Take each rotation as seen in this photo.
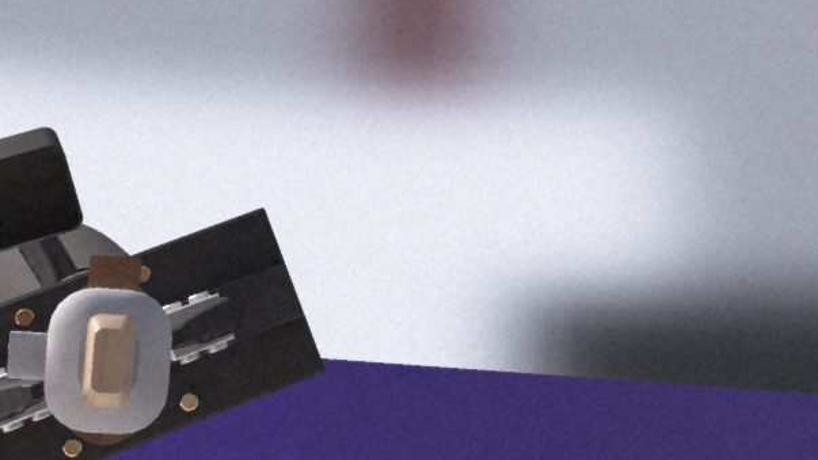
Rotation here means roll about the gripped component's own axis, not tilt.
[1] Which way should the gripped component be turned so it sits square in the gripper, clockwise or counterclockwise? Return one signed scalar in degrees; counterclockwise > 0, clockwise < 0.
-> 24.7
